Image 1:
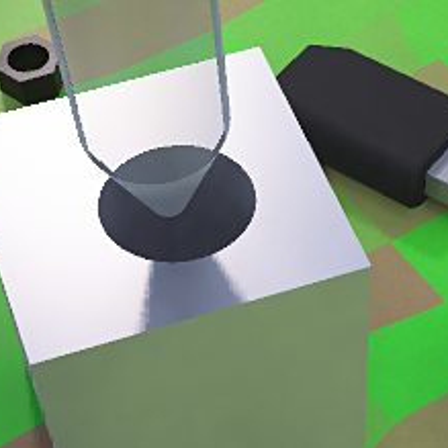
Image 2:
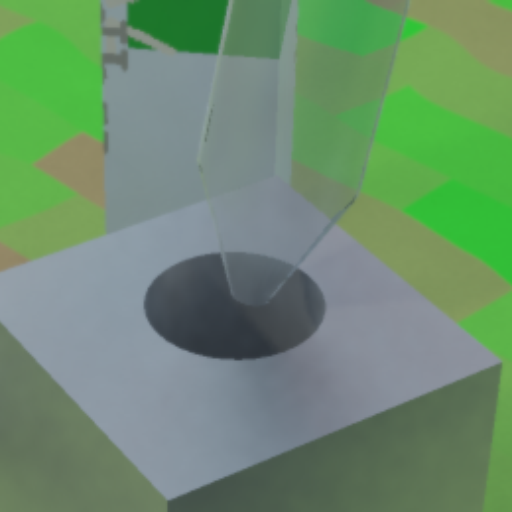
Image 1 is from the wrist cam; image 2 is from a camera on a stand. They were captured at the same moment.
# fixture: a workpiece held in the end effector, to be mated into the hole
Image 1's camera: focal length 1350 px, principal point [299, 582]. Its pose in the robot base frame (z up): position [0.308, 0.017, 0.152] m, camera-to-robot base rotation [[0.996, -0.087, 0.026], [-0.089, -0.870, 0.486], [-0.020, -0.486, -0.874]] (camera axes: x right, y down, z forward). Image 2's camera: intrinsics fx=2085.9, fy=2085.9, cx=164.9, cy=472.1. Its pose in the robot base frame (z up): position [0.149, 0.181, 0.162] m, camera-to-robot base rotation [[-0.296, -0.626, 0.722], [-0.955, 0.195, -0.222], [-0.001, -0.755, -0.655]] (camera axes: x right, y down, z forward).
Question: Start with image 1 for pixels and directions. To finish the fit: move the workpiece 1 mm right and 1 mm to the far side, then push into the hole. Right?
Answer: Not yet. Tilt the workpiece's top 10° to the far side, pivoting on its tip. Then make that move, and guide it straight in.
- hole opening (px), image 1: [176, 202]
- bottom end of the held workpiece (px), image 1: [168, 201]
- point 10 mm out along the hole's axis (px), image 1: [167, 131]
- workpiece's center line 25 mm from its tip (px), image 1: [138, 39]
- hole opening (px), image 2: [234, 304]
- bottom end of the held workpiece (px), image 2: [250, 294]
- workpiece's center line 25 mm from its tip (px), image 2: [304, 62]
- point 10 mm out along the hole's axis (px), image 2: [236, 217]
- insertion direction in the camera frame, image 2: [0.00, 0.76, 0.66]
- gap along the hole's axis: 1 mm
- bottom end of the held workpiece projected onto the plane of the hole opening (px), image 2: [249, 306]
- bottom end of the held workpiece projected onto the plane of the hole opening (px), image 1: [170, 211]

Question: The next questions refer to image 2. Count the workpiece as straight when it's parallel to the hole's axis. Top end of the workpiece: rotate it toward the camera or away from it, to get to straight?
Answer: Toward

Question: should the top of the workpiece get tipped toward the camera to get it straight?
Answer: yes

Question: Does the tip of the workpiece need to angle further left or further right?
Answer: Further right
